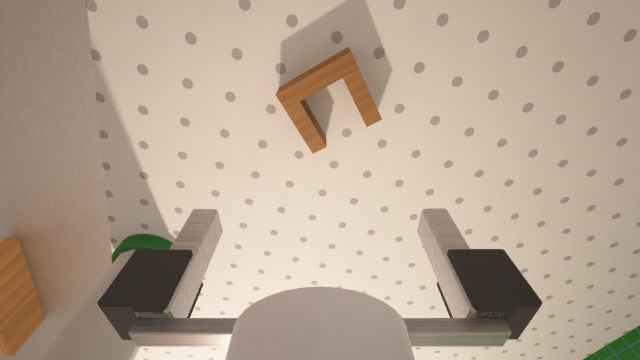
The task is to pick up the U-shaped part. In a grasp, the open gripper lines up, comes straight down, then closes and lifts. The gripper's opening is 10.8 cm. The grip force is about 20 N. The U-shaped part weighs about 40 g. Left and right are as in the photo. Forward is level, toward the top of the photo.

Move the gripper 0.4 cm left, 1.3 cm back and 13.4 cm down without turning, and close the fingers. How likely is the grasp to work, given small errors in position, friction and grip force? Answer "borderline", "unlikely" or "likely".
likely

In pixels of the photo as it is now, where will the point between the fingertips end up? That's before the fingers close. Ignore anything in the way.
(315, 139)
